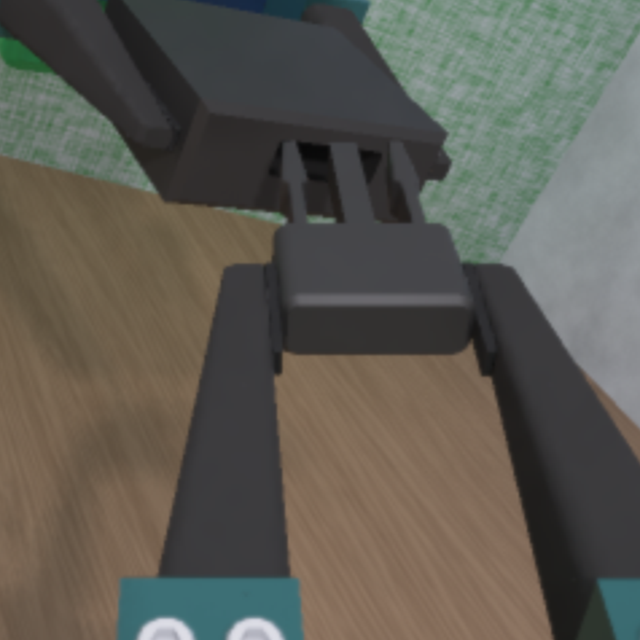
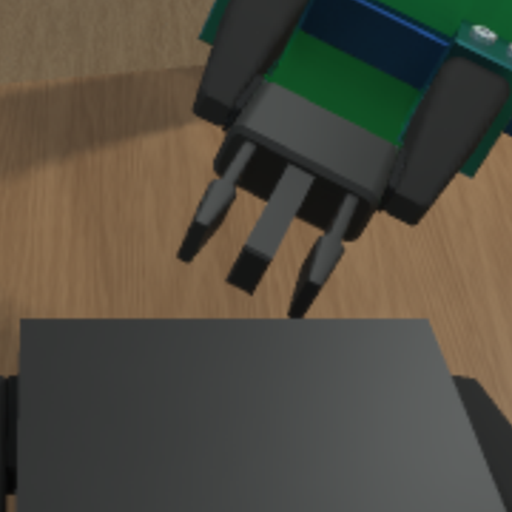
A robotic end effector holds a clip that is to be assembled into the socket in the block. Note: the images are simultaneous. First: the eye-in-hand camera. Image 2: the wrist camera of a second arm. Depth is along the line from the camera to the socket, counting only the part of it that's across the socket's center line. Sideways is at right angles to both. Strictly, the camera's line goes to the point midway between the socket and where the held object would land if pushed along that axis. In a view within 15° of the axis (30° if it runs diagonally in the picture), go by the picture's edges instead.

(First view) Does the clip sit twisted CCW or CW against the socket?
It sits twisted 18.8° CCW.
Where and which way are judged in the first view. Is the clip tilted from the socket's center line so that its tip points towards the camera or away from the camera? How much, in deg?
17.3 deg away
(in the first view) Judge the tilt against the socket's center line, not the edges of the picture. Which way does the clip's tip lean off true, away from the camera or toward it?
Away
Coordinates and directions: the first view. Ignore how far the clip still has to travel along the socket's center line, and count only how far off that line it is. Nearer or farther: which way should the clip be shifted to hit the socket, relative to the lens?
Farther
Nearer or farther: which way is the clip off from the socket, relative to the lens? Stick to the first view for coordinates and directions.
Nearer
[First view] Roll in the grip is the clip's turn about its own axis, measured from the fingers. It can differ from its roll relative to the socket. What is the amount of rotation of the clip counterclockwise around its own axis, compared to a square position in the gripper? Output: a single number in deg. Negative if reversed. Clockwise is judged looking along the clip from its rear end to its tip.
0.0
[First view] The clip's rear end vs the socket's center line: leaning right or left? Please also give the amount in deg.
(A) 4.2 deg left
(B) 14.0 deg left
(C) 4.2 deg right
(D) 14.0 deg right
B
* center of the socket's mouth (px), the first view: x=326, y=163
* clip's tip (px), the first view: x=341, y=159
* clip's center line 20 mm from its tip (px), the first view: x=354, y=221
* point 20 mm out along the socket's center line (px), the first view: x=379, y=224
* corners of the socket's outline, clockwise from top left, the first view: x=280, y=139, x=384, y=152, x=368, y=187, x=266, y=175
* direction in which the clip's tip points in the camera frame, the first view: [0.00, -0.55, 0.83]
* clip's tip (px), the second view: x=247, y=271
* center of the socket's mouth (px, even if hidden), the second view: x=205, y=363
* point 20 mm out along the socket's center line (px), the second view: x=191, y=280
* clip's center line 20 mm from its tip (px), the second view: x=281, y=208
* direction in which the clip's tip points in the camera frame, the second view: [-0.37, 0.56, -0.74]
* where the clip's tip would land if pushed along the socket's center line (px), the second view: x=258, y=321
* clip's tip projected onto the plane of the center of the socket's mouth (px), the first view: x=310, y=125
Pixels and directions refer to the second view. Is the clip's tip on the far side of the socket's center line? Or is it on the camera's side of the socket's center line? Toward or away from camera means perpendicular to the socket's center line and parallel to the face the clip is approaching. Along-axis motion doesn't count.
camera's side
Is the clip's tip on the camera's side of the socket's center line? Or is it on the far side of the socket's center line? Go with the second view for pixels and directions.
camera's side
